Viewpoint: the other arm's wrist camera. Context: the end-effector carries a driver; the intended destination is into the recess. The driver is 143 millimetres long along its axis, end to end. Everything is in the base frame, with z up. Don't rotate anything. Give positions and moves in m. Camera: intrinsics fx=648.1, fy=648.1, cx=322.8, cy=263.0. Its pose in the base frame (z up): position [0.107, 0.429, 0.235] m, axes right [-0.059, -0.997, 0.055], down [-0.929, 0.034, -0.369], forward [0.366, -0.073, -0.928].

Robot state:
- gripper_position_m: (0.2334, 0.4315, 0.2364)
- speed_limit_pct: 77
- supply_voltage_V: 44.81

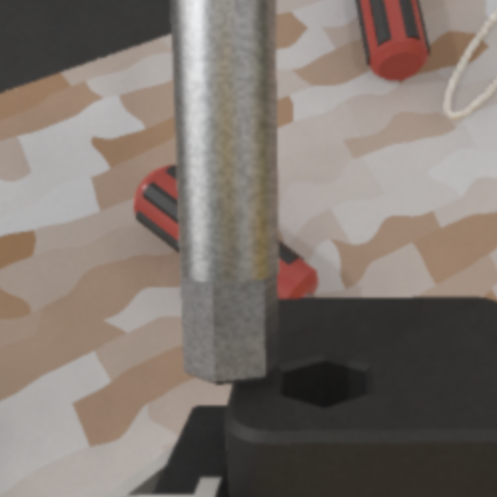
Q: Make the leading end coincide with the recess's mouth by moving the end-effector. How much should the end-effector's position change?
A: (-0.0011, -0.0091, 0.0000)
